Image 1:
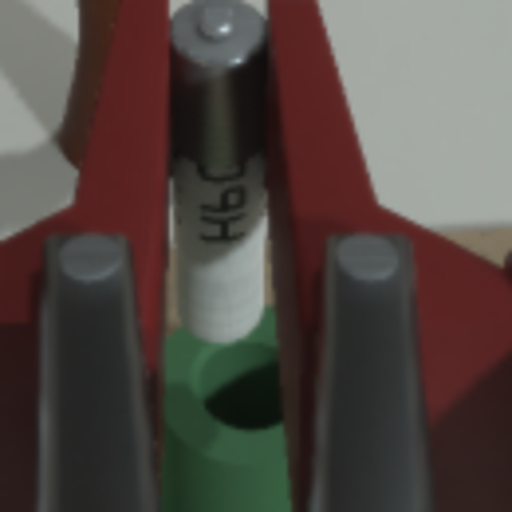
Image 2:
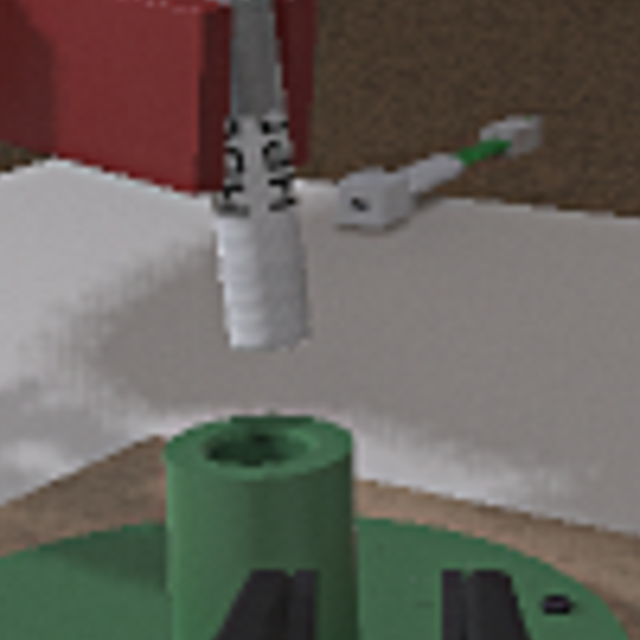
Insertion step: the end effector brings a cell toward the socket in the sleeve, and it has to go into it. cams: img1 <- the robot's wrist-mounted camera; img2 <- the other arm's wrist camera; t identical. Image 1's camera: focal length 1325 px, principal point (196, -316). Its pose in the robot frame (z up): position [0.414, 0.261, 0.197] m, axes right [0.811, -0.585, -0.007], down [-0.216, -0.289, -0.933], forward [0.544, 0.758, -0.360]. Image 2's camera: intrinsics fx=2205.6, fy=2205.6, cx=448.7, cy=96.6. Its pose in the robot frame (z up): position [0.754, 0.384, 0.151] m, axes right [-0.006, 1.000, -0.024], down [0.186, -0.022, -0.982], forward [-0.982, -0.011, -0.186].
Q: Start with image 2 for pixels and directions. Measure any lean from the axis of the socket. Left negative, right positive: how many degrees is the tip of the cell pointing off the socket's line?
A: 5°

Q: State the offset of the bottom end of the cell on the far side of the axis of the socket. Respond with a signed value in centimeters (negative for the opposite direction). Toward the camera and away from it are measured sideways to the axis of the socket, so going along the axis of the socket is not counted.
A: +0.3

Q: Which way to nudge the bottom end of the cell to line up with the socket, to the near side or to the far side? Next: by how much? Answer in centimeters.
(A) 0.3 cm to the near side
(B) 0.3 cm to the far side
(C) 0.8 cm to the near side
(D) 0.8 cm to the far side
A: A

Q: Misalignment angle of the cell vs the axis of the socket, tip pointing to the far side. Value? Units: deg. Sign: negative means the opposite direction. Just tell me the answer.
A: -5

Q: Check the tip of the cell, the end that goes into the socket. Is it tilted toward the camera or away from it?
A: Toward the camera
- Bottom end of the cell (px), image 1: (219, 305)
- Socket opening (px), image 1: (249, 378)
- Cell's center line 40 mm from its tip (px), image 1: (217, 55)
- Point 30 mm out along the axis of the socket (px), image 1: (251, 186)
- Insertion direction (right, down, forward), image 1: [0.01, 0.93, 0.36]
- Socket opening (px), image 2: (259, 445)
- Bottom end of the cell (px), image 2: (272, 342)
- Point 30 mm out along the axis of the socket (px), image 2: (249, 212)
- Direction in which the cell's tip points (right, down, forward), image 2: [0.12, 0.99, 0.11]
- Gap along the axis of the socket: 1.2 cm
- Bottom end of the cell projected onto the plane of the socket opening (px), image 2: (276, 436)
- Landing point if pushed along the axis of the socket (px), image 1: (219, 381)

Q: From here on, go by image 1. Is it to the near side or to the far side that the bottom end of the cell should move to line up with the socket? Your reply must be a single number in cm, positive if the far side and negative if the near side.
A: 0.0
